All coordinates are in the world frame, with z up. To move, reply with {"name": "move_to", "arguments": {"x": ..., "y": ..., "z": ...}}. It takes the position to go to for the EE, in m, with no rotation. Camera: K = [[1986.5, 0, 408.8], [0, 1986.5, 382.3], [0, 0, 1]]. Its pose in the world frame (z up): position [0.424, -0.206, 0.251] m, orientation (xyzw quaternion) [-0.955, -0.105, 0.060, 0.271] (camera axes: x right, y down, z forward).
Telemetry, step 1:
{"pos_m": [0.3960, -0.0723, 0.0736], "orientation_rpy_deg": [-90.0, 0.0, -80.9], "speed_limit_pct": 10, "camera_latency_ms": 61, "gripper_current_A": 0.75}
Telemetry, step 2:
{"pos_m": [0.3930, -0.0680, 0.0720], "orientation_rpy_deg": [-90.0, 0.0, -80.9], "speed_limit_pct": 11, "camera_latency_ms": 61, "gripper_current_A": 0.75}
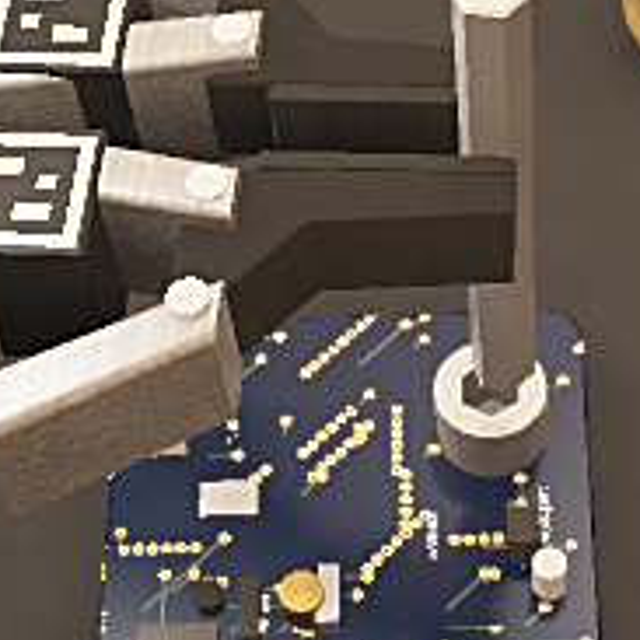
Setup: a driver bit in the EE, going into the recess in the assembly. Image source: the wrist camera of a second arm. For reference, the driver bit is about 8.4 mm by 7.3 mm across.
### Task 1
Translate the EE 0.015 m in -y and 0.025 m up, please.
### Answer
{"name": "move_to", "arguments": {"x": 0.3930, "y": -0.0830, "z": 0.0970}}

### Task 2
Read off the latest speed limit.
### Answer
11%

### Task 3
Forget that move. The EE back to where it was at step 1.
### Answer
{"name": "move_to", "arguments": {"x": 0.3960, "y": -0.0723, "z": 0.0736}}
